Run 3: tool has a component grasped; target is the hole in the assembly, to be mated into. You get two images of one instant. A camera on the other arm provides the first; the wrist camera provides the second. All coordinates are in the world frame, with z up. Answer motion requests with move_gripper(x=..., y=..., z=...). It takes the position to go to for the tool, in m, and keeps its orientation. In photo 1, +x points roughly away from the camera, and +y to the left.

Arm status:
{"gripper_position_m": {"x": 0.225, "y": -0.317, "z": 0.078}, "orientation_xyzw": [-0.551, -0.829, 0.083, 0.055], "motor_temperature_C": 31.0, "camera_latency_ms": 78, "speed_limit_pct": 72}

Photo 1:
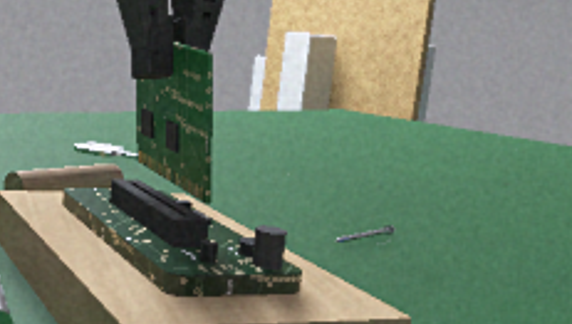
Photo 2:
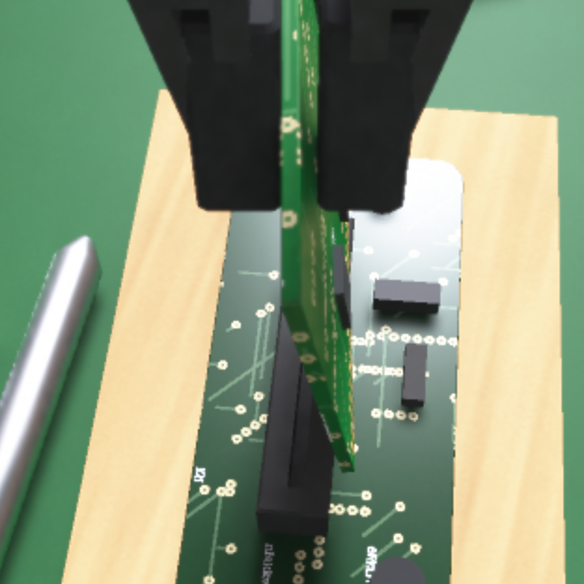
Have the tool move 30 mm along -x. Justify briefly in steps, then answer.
Now at {"x": 0.225, "y": -0.317, "z": 0.078}
Move by {"x": -0.030, "y": 0.000, "z": 0.000}
x: 0.225 - 0.030 = 0.195
y: -0.317 + 0.000 = -0.317
z: 0.078 + 0.000 = 0.078
Answer: move_gripper(x=0.195, y=-0.317, z=0.078)
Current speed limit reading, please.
72%
